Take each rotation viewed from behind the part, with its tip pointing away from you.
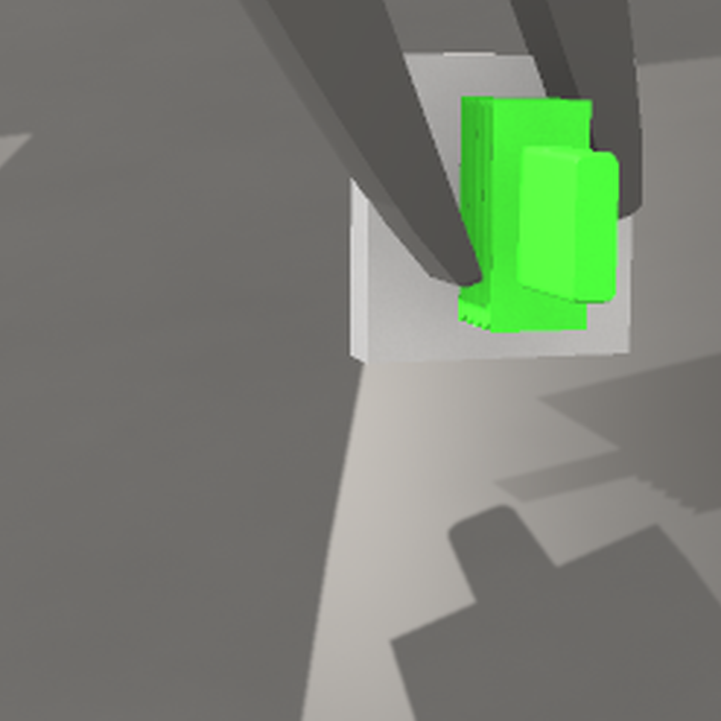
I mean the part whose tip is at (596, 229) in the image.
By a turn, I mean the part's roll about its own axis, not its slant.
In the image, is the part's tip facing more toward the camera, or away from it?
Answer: Toward

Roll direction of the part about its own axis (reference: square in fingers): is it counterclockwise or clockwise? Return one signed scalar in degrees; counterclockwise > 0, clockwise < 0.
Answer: 22
